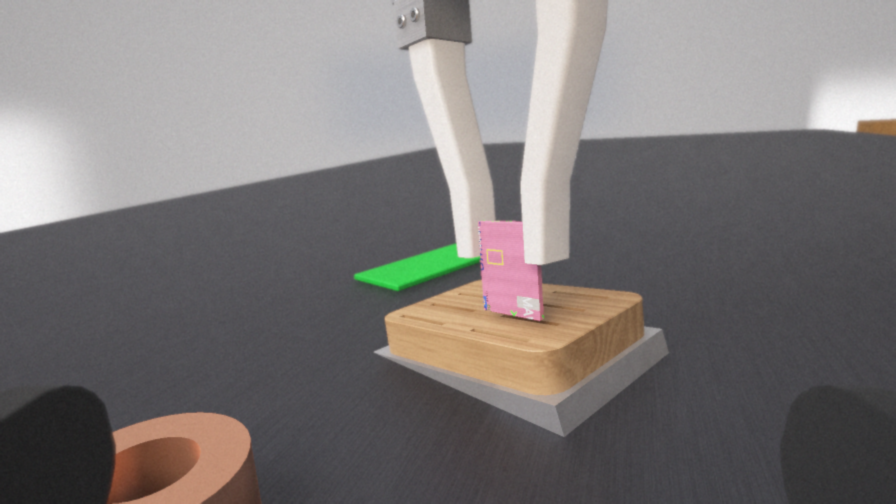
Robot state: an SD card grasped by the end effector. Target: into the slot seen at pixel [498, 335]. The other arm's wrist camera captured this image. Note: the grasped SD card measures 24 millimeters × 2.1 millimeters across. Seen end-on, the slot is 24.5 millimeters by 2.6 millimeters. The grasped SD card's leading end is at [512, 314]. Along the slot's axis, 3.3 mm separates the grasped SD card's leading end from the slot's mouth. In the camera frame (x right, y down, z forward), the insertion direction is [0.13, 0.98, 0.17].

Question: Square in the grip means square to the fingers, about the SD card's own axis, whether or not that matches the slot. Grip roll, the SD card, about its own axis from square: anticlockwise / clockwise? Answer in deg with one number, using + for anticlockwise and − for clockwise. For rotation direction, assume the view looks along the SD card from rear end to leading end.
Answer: 5.9
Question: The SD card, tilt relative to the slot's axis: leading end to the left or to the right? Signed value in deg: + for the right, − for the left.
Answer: -2.7
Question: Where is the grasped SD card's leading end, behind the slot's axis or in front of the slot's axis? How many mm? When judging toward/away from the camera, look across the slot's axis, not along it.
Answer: 9.8 mm behind
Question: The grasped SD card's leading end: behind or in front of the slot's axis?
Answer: behind
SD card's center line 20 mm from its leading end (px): [509, 257]
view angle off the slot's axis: 70.4°
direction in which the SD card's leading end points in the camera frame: [0.08, 0.98, 0.18]
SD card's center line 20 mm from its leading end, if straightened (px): [506, 257]
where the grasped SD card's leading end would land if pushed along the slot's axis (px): [513, 323]
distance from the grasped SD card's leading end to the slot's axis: 11.2 mm
